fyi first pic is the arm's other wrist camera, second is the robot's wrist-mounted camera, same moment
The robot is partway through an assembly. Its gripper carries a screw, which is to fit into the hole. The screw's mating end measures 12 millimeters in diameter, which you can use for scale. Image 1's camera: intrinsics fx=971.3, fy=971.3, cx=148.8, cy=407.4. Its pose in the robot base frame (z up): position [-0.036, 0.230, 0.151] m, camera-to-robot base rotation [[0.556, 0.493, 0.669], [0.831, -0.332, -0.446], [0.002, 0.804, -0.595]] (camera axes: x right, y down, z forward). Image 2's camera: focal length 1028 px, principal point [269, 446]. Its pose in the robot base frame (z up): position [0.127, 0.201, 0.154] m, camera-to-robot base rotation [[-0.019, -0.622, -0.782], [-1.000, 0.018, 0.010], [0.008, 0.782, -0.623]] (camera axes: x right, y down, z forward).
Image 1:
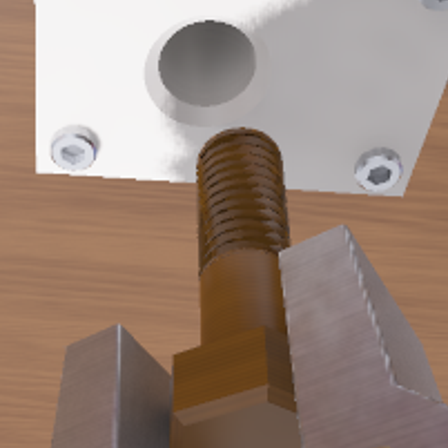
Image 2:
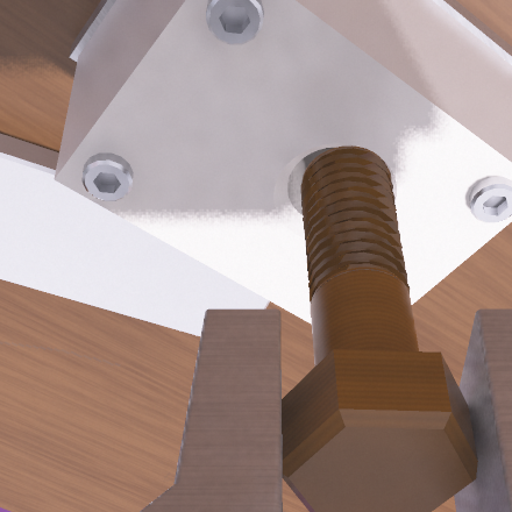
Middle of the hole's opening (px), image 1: [207, 73]
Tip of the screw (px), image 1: [239, 160]
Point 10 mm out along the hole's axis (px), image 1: [210, 119]
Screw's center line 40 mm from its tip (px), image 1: [252, 392]
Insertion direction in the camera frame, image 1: [0.00, -0.80, 0.59]
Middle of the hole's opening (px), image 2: [335, 195]
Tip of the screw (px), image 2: [345, 181]
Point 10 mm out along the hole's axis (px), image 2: [338, 242]
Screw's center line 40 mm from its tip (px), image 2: [373, 416]
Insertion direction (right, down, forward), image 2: [-0.01, -0.78, 0.62]
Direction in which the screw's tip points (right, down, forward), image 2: [-0.03, -0.78, 0.62]
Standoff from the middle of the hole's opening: 8.6 mm
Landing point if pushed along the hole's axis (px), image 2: [342, 142]
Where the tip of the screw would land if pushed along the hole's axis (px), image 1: [235, 121]
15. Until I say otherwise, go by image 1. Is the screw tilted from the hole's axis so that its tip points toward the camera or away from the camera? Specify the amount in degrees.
0°
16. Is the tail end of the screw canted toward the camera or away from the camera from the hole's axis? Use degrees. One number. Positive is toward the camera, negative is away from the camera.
0
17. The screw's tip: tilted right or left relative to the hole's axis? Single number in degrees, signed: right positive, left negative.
+1
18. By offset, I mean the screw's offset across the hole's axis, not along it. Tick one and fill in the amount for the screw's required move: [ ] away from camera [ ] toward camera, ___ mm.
Toward camera, 8.2 mm
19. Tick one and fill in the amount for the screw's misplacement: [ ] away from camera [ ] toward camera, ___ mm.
Away from camera, 8.2 mm
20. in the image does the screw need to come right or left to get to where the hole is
left
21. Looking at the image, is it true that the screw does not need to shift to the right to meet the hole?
Yes
